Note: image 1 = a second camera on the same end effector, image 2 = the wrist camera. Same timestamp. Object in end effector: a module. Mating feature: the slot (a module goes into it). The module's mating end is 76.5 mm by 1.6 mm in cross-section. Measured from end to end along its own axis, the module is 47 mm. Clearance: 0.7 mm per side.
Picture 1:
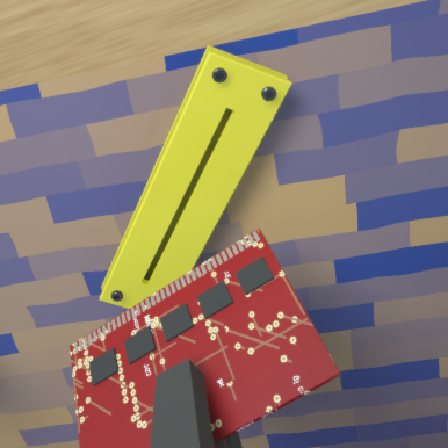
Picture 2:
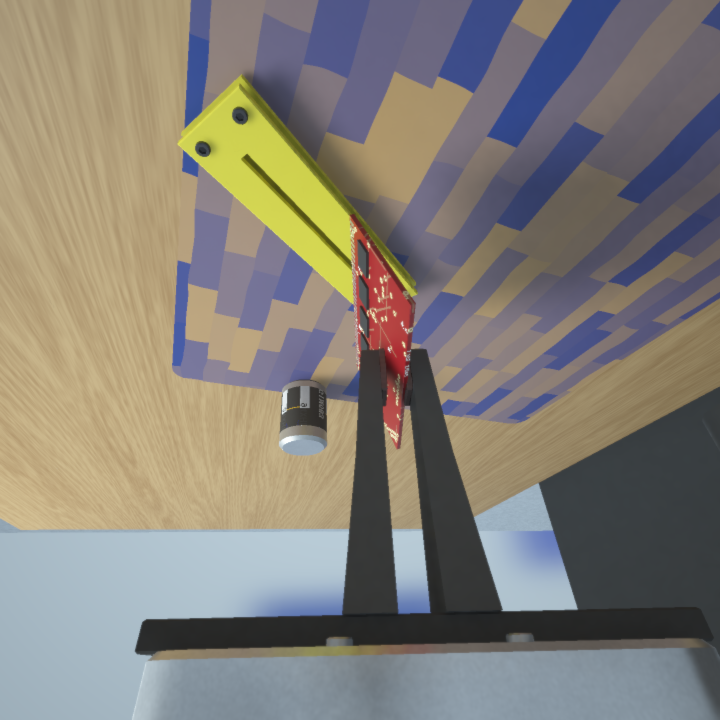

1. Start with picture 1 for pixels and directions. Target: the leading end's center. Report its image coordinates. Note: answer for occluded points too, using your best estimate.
(161, 289)
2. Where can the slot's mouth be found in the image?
(184, 204)
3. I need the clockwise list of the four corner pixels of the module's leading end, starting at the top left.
(73, 343), (254, 230), (256, 232), (76, 344)
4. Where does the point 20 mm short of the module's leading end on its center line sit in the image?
(178, 346)
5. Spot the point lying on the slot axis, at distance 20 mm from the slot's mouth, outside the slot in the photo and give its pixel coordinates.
(186, 241)
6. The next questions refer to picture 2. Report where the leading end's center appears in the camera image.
(355, 302)
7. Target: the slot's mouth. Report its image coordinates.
(320, 234)
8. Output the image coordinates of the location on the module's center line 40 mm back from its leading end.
(396, 377)
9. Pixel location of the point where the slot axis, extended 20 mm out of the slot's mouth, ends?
(320, 270)
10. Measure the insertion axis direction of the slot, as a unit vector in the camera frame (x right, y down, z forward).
[-0.05, -0.82, 0.58]
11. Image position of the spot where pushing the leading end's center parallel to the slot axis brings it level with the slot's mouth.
(352, 267)
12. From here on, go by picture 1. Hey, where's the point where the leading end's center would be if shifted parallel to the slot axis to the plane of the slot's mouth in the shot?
(162, 249)
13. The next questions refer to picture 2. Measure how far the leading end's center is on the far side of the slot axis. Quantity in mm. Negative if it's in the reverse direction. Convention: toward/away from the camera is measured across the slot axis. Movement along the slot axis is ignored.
17.5
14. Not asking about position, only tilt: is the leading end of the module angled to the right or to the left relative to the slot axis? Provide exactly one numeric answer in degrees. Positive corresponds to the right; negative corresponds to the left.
-17
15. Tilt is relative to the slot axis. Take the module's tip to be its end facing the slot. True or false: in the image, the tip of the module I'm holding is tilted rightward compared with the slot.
False
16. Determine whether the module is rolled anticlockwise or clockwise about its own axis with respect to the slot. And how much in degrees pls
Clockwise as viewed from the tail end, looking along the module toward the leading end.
clockwise, 34 deg
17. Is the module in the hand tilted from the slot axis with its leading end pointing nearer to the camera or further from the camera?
further
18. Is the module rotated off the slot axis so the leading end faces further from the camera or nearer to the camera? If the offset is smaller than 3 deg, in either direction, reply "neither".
further
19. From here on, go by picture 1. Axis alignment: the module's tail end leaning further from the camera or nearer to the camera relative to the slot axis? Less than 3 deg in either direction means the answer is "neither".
further
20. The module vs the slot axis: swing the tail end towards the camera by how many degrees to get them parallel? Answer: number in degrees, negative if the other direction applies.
11
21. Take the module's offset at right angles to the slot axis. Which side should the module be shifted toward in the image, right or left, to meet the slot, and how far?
Right, 8.4 mm
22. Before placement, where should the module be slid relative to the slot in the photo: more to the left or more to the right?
It should be slid more to the right.
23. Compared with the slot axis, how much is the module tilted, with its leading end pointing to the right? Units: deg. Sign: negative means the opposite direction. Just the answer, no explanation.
-14
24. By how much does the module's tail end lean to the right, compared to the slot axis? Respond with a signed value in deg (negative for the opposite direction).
14
